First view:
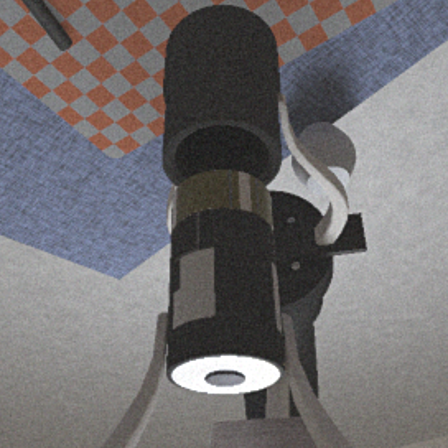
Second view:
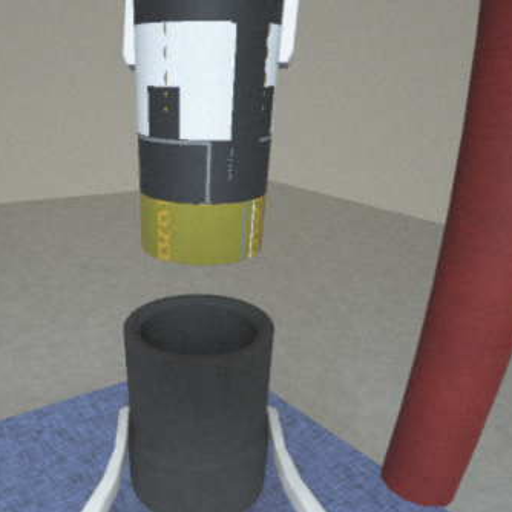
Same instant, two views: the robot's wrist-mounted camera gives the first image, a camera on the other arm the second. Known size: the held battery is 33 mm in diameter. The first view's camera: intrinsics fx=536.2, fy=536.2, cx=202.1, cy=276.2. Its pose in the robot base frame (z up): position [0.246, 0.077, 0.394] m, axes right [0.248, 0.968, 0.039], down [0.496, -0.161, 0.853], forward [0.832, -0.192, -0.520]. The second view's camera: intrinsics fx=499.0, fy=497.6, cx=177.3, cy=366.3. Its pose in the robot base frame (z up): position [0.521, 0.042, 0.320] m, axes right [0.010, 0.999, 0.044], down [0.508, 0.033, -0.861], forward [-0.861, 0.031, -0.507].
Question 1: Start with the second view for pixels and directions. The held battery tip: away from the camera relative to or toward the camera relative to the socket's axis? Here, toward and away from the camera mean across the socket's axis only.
away
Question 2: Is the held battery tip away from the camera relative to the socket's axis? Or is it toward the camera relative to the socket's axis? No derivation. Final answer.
away
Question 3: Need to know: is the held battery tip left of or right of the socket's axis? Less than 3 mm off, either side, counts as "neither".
neither
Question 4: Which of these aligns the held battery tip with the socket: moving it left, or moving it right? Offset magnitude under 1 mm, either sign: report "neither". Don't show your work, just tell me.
neither
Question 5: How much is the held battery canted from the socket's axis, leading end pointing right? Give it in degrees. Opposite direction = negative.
-1
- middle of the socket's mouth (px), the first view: (221, 163)
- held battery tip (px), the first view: (221, 201)
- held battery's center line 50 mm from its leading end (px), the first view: (224, 339)
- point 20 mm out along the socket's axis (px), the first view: (221, 208)
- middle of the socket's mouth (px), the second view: (198, 322)
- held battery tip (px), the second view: (201, 245)
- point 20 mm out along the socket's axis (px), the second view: (198, 256)
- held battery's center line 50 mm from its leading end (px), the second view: (207, 28)
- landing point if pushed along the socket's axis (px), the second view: (200, 315)
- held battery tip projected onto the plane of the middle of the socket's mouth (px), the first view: (221, 153)
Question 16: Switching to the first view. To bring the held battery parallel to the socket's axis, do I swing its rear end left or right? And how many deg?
left, 1 degree
